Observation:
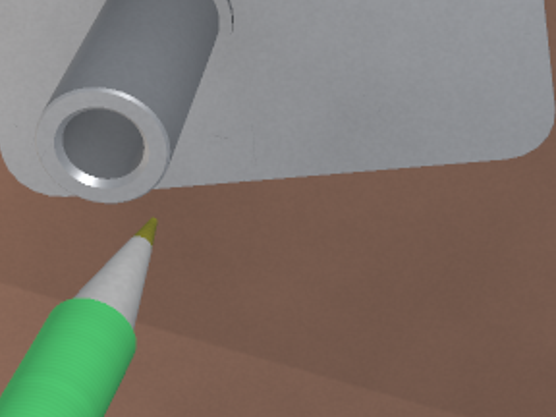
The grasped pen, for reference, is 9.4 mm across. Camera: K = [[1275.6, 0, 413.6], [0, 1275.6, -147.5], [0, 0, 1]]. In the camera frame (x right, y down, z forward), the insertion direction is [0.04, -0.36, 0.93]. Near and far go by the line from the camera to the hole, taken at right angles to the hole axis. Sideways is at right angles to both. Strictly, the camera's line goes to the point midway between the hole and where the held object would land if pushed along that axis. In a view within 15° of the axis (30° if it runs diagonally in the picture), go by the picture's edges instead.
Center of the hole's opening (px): (101, 148)
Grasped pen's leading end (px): (153, 220)
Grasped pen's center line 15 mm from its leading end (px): (103, 313)
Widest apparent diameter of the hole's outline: 84 px
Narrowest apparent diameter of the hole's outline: 68 px
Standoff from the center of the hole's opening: 23 mm
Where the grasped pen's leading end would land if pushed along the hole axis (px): (194, 109)
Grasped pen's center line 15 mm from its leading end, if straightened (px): (119, 313)
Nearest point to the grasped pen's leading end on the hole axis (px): (47, 262)

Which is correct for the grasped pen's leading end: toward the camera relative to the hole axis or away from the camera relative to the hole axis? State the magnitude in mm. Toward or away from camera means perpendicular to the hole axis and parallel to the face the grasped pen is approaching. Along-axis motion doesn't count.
Toward, 11 mm

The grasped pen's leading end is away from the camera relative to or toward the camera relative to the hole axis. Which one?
Toward

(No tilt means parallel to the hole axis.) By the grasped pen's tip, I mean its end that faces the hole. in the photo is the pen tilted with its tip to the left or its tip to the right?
right

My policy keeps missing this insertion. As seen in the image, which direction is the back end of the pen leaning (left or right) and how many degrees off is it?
Left, 6 degrees

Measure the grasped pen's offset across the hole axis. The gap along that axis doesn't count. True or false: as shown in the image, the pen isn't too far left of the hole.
True

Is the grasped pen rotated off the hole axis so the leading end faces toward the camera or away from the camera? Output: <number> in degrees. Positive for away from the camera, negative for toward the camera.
-3
